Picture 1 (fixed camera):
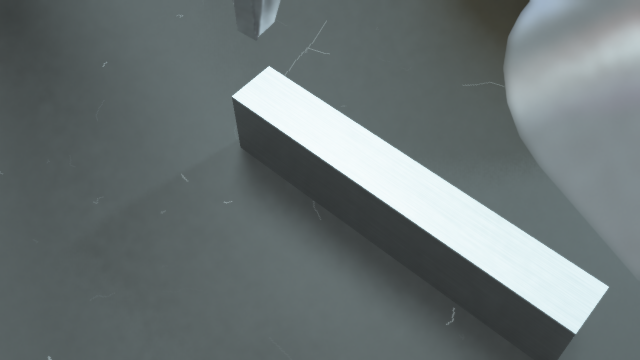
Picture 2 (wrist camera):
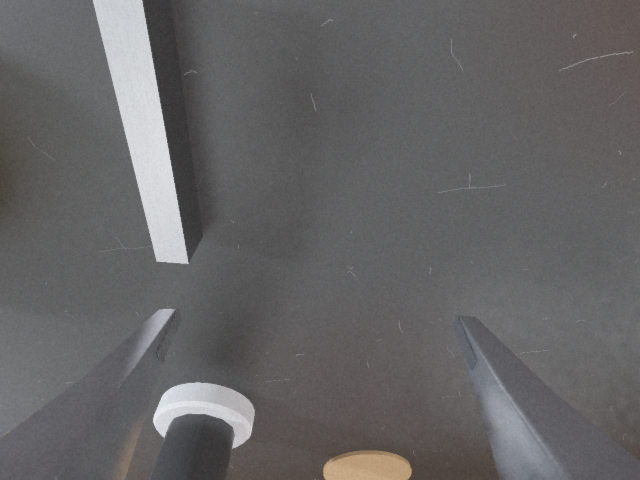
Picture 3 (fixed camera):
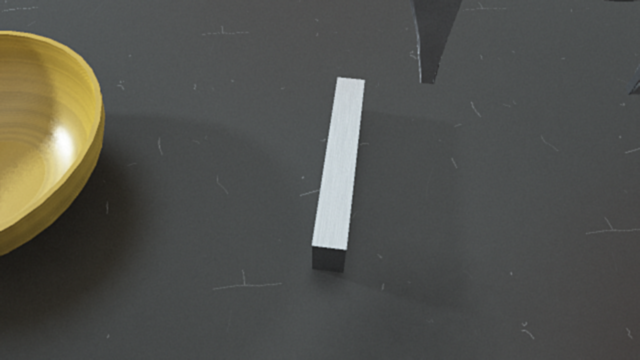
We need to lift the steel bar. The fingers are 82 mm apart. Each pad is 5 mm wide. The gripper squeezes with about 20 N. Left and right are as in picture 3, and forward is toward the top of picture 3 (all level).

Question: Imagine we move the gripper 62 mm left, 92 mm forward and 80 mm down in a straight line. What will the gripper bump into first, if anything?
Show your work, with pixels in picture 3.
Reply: Path of the gripper's tip: (529, 85) to (359, 76)
Height above the table: 103 mm to 23 mm
Nothing is in the way.
Answer: Nothing
